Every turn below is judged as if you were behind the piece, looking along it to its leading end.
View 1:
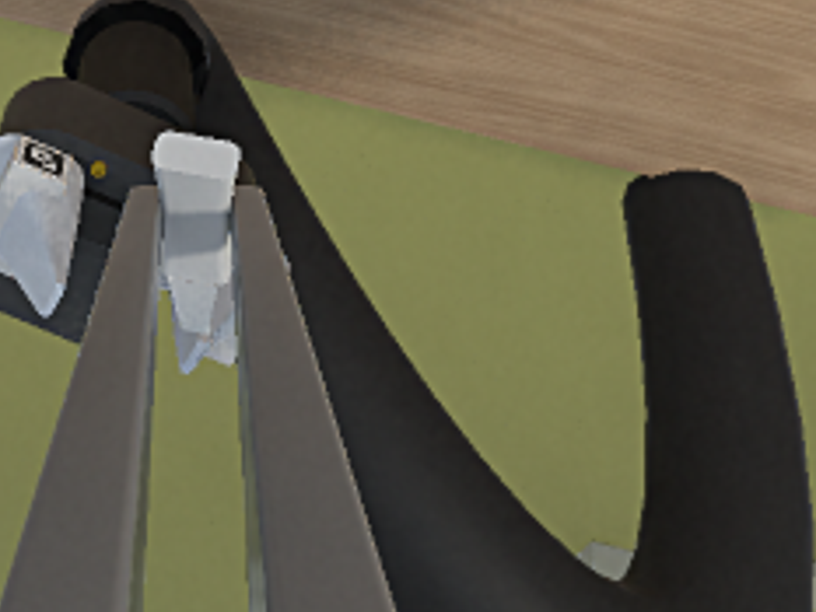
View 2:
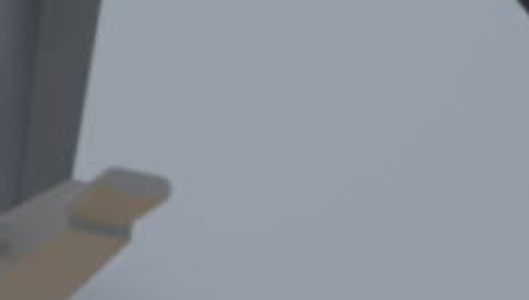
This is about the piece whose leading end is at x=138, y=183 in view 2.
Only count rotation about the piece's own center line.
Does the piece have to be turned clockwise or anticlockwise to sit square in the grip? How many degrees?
11 deg anticlockwise
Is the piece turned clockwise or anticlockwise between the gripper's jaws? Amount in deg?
11 deg clockwise
